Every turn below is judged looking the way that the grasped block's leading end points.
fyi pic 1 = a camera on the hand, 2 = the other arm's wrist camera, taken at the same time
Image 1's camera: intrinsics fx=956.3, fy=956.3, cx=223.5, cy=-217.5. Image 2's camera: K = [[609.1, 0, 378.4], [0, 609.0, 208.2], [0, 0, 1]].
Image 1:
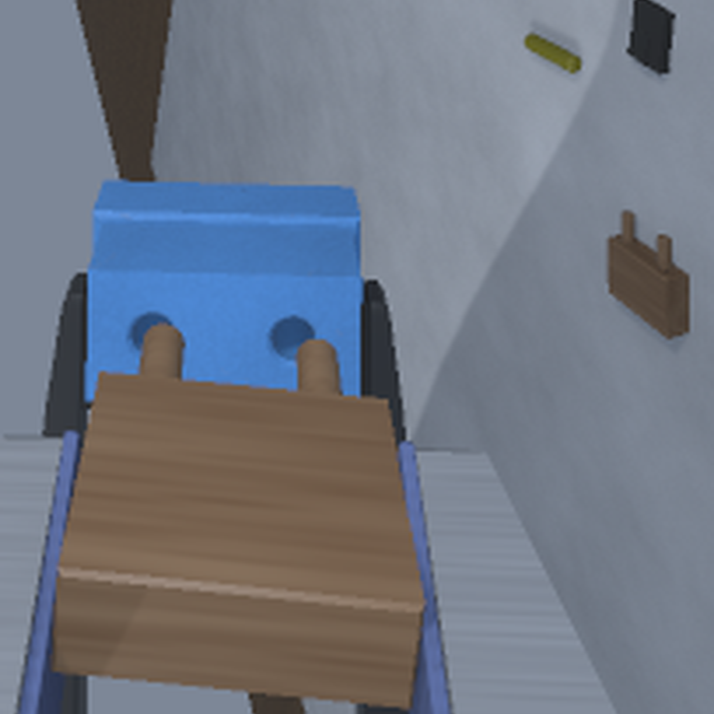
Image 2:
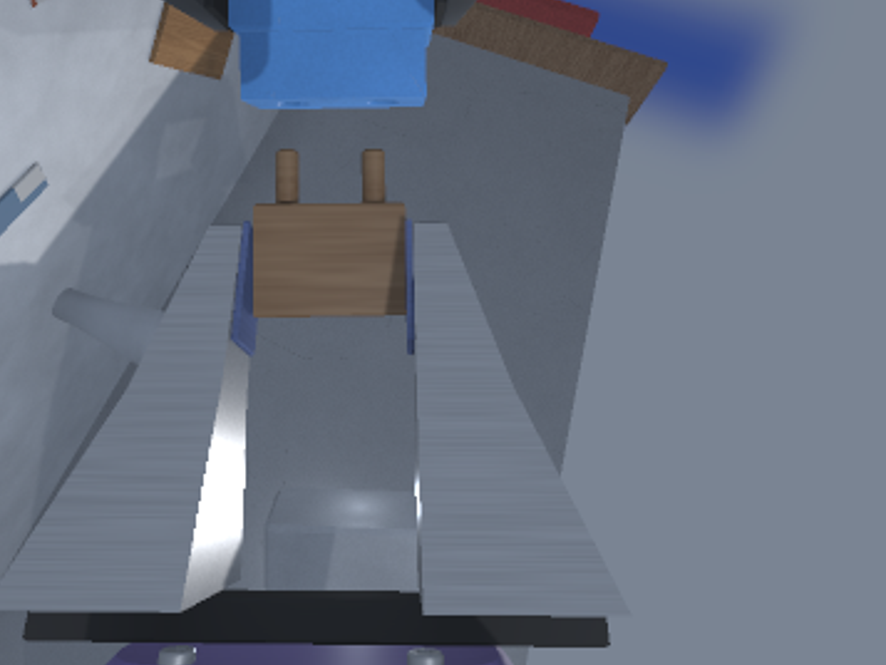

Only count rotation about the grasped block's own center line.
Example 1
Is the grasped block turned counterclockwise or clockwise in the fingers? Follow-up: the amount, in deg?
4 deg clockwise
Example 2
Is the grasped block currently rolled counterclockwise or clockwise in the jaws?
Clockwise
